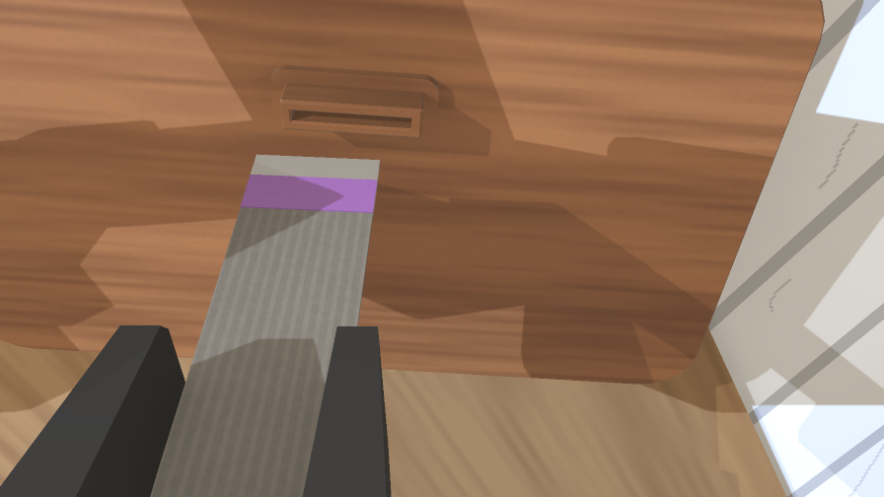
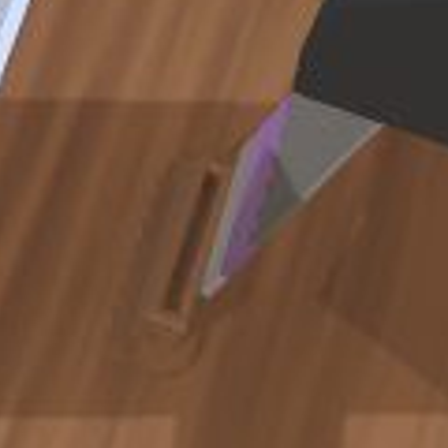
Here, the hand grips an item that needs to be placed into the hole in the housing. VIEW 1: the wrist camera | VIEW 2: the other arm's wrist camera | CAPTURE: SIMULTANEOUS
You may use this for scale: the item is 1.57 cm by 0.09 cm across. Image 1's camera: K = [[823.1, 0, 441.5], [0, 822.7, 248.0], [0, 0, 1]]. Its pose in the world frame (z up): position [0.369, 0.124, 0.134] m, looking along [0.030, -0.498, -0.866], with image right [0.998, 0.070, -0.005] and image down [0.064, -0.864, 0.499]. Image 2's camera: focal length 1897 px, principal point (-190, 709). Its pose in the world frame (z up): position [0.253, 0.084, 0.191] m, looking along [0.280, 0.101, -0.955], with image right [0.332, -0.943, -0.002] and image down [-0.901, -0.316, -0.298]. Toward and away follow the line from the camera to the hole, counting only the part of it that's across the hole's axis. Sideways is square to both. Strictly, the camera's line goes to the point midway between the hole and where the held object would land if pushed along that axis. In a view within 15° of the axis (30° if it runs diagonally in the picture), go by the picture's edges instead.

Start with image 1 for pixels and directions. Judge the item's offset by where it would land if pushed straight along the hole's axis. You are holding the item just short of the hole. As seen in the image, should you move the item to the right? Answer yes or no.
Yes
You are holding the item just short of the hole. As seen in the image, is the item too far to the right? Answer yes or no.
No
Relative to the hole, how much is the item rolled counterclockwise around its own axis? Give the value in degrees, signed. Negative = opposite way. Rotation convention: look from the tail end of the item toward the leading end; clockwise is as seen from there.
2
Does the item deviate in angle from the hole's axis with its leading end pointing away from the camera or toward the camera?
Toward
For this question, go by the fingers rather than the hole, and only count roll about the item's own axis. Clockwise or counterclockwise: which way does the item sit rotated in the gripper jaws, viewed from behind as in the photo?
Clockwise
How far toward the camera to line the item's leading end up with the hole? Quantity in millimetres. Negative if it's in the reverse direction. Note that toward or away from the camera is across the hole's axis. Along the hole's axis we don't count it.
1.1
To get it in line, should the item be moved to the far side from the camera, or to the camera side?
To the camera side, 1.1 mm.
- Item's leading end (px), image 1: (318, 160)
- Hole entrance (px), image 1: (351, 120)
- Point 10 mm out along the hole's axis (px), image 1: (343, 161)
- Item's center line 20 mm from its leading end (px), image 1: (293, 272)
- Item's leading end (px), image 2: (225, 222)
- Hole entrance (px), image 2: (194, 239)
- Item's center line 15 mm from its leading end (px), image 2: (301, 142)
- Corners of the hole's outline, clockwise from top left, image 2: (209, 167), (224, 173), (178, 313), (163, 306)
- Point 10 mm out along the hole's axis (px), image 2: (232, 187)
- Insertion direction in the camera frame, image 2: [-0.16, 0.24, 0.96]
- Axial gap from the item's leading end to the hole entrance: 9.4 mm
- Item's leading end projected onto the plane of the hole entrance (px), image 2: (189, 269)
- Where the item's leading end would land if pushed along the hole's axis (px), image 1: (327, 121)
